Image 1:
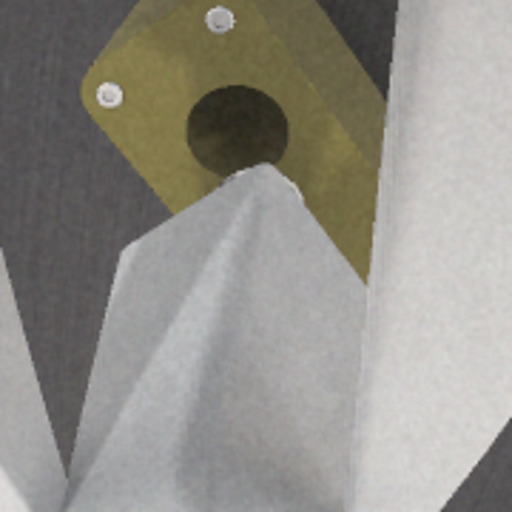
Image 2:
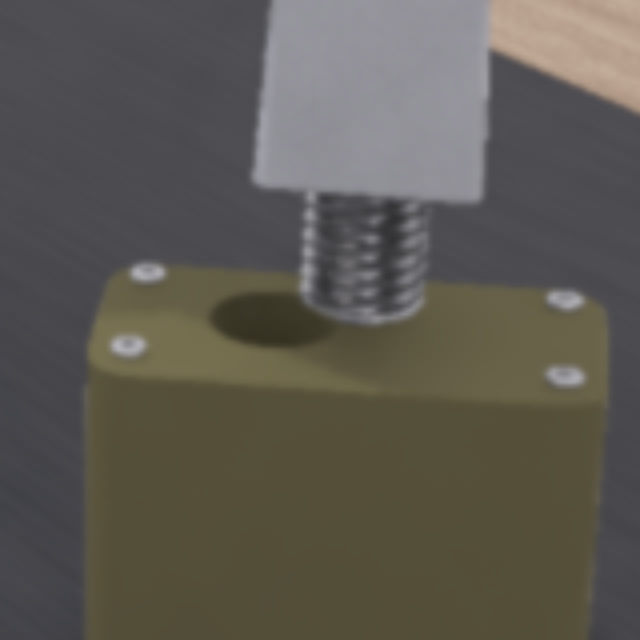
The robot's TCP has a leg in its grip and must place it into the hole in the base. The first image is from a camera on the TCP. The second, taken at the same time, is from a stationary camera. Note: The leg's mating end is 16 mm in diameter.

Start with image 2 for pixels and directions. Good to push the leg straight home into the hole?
No. Shift the leg 11.3 mm left and 3.8 mm to the far side. Then guide it straight in.
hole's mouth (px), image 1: (237, 133)
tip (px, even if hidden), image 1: (258, 207)
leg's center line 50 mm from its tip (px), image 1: (225, 393)
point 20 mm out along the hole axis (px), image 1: (222, 184)
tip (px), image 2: (361, 300)
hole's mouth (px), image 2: (273, 319)
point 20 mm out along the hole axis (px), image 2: (278, 181)
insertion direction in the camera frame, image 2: [0.04, 0.91, 0.41]
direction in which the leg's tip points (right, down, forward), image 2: [0.02, 0.91, 0.42]
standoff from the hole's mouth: 5.2 mm
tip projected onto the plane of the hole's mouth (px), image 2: (360, 336)
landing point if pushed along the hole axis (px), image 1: (261, 193)

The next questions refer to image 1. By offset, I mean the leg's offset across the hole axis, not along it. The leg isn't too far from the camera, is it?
Yes, it is.

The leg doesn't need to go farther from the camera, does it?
No, it doesn't.
